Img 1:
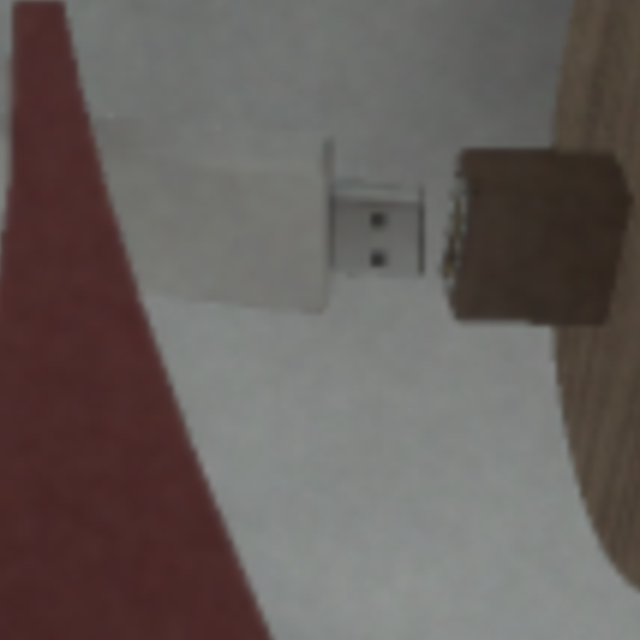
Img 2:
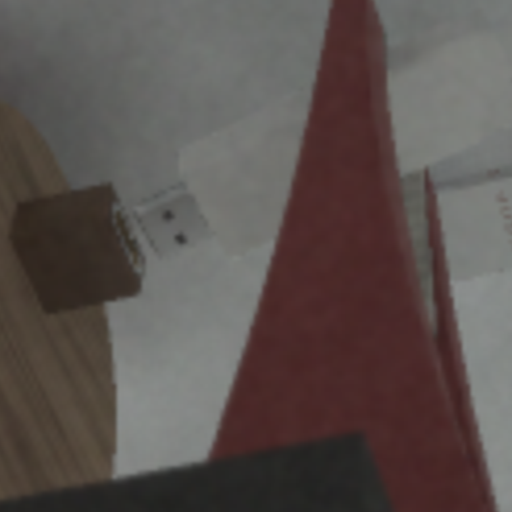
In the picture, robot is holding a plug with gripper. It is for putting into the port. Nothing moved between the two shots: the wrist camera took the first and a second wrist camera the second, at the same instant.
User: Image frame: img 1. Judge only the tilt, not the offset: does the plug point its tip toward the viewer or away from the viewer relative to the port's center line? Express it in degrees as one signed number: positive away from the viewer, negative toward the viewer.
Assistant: -15
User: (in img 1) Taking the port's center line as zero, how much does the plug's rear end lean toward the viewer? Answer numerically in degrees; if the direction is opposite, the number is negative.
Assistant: -15
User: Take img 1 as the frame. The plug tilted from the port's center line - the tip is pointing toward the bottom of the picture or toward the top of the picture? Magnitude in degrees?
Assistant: Down, 4°
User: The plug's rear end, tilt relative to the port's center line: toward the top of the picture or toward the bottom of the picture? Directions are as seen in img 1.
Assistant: Up
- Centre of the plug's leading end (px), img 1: [423, 234]
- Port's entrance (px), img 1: [455, 234]
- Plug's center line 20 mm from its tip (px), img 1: [163, 210]
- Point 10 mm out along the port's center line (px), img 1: [323, 231]
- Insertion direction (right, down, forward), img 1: [1.00, 0.03, -0.02]
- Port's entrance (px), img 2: [127, 238]
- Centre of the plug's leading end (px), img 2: [146, 234]
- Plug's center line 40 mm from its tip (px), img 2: [461, 81]
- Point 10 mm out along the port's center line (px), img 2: [210, 220]
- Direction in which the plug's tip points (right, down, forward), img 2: [-0.90, 0.44, 0.00]
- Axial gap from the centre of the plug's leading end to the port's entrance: 2.4 mm
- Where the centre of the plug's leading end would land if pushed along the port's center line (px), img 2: [126, 238]
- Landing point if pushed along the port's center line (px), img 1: [455, 235]
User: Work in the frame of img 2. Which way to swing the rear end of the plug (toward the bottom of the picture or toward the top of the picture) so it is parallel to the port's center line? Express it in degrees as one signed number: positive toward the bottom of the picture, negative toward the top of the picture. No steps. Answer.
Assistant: 13
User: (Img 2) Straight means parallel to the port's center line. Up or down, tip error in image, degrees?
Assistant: Down 13°
